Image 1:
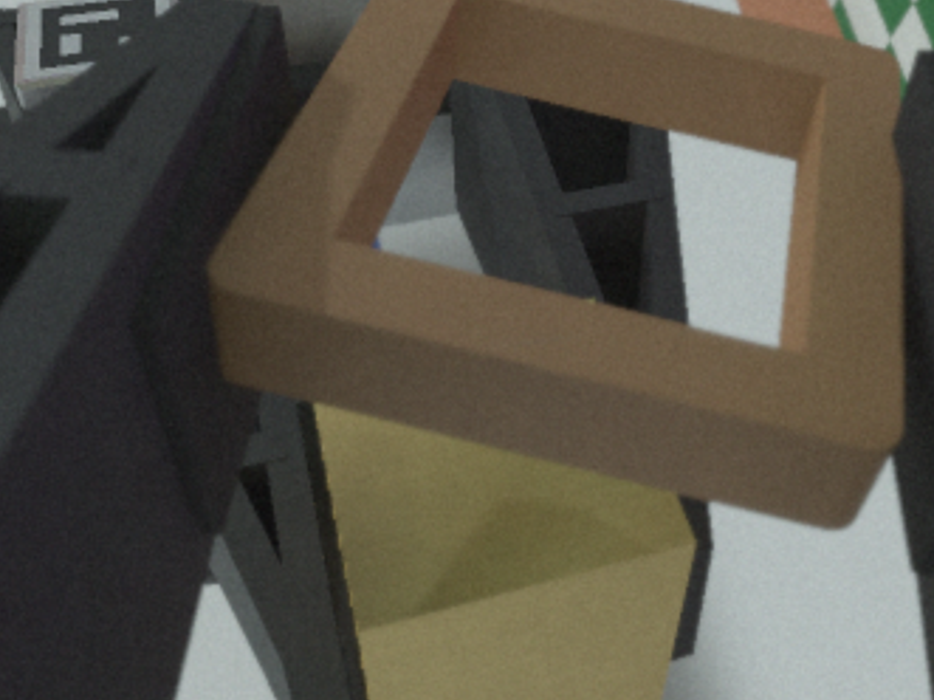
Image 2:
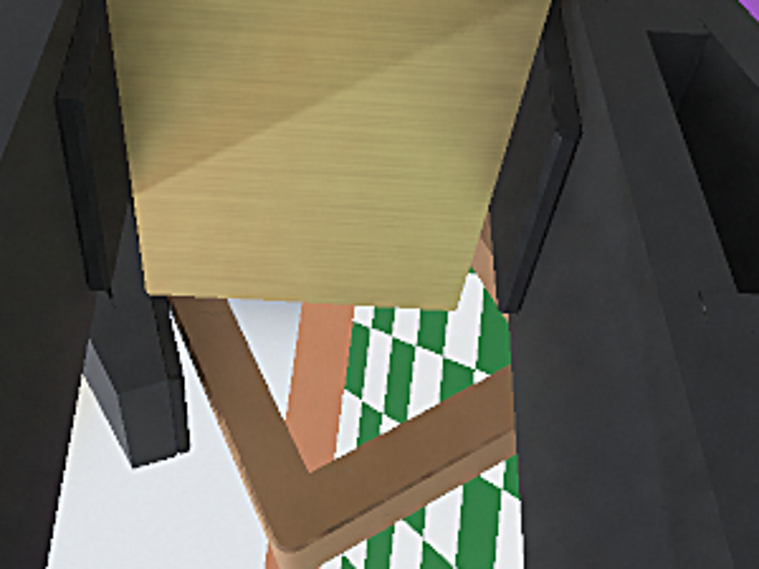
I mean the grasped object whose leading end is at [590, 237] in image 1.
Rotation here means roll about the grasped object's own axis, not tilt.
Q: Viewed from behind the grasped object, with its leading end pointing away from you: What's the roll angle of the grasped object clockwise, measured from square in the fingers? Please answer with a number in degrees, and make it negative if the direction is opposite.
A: 8.9
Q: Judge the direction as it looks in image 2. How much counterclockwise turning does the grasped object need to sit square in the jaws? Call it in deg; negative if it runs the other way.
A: -8.9
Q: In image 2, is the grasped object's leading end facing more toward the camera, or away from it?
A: toward
